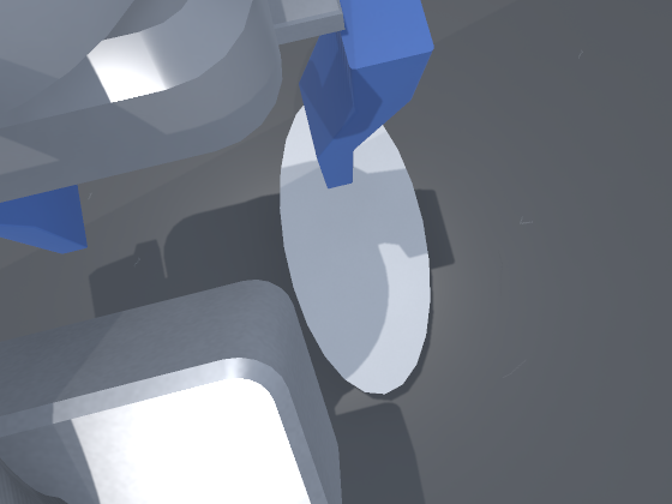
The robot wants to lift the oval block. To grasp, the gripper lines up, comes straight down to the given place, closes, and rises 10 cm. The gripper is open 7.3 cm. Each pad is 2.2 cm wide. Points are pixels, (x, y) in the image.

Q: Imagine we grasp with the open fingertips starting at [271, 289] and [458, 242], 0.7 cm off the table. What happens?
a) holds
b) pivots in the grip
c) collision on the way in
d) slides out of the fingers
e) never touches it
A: a
